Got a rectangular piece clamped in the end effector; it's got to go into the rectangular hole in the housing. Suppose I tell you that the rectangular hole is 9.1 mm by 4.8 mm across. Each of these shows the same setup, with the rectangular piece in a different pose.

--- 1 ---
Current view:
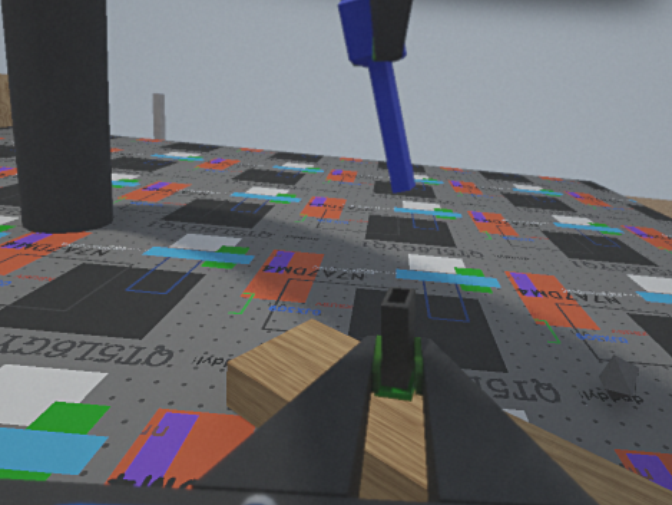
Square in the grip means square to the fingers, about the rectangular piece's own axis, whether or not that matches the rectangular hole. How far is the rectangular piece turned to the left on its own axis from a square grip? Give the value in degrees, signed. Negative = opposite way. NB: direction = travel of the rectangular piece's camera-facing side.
30
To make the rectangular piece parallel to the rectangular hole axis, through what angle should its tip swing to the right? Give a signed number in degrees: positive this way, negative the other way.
-12
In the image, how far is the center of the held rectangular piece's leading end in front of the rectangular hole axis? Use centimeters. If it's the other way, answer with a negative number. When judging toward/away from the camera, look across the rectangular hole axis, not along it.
-0.44
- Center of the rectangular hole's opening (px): [398, 295]

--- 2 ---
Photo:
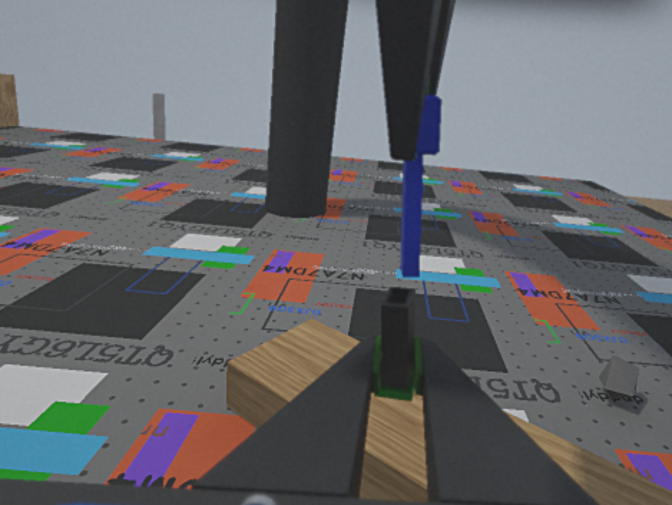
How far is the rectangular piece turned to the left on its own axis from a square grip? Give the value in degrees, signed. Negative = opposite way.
-15
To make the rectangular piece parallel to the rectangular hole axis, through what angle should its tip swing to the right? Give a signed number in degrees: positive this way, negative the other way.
1
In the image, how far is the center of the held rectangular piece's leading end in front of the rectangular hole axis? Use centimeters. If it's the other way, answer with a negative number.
-0.64
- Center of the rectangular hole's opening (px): [398, 295]

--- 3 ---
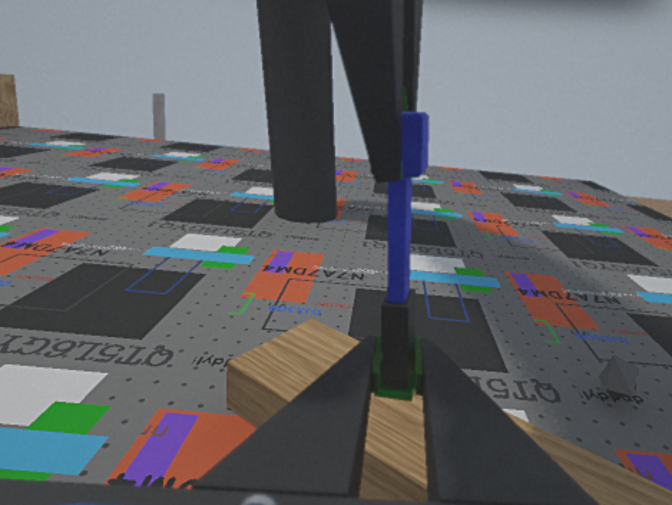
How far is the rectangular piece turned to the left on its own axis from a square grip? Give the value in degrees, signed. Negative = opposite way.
0
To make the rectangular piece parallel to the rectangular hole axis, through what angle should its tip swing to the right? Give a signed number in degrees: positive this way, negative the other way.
0
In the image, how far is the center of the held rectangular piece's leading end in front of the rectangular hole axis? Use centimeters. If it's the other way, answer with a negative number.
0.00
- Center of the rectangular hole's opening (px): [398, 295]

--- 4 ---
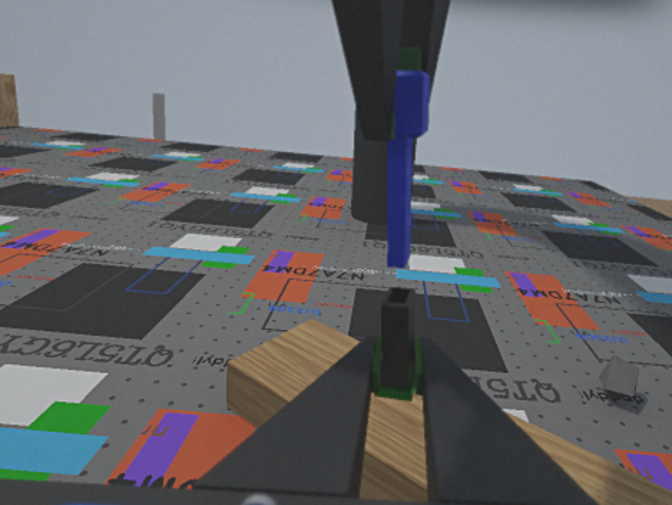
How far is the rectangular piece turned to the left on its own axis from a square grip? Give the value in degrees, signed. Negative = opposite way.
-14
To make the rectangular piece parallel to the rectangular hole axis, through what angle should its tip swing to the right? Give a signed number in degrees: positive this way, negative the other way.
0
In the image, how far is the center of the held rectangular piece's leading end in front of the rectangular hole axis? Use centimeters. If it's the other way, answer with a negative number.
0.00
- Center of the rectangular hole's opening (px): [398, 295]

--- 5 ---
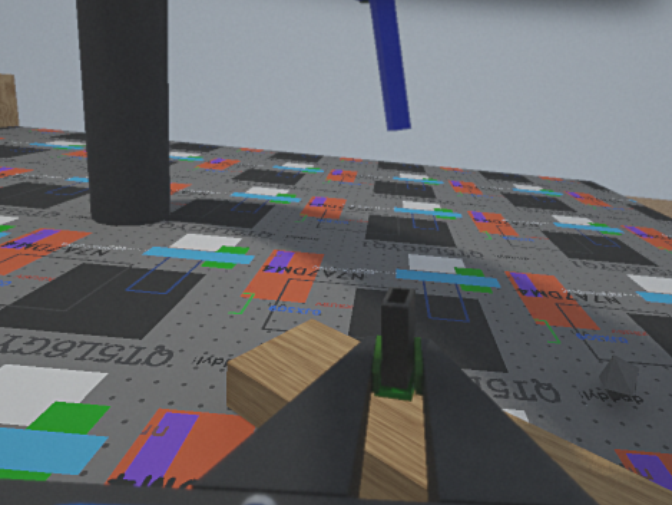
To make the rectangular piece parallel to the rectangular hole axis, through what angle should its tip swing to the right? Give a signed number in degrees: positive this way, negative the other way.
-8
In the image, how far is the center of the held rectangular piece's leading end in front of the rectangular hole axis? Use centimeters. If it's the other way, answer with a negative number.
-0.39
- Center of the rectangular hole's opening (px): [398, 295]

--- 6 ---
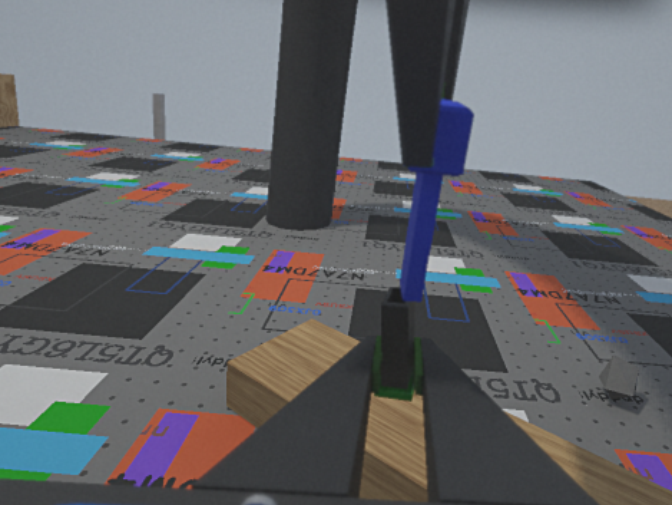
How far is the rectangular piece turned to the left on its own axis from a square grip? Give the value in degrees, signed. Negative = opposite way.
-19
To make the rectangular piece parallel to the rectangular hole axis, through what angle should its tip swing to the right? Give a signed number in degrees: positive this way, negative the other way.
7
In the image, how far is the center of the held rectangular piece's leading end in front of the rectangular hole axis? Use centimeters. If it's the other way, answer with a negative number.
0.51
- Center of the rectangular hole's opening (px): [398, 295]

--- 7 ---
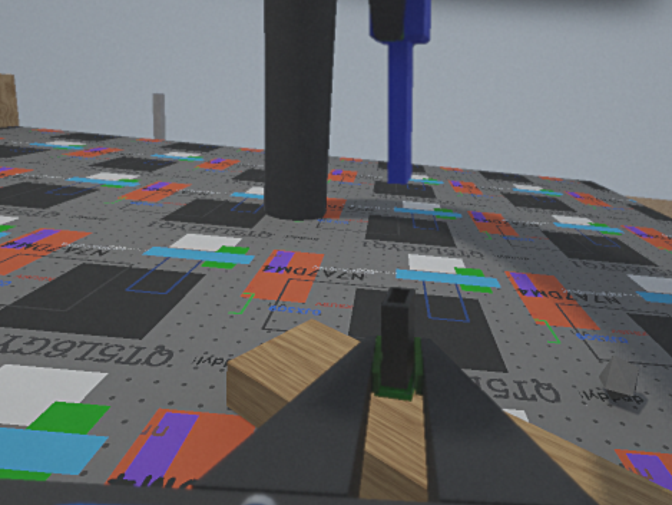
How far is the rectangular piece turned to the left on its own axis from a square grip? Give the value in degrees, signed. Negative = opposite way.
0
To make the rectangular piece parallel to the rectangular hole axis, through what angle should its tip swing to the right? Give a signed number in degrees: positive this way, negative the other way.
0
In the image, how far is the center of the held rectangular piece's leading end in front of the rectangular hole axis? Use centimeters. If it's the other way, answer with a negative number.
0.00
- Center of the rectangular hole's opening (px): [398, 295]

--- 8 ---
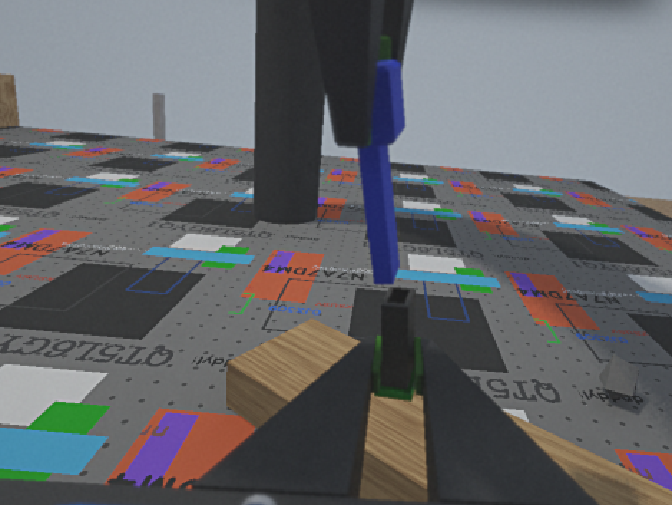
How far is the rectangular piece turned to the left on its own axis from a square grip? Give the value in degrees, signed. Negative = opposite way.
0
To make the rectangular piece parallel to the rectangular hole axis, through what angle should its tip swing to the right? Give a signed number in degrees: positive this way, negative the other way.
-5
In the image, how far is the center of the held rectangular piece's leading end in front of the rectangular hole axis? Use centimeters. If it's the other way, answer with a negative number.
1.18
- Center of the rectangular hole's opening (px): [398, 295]
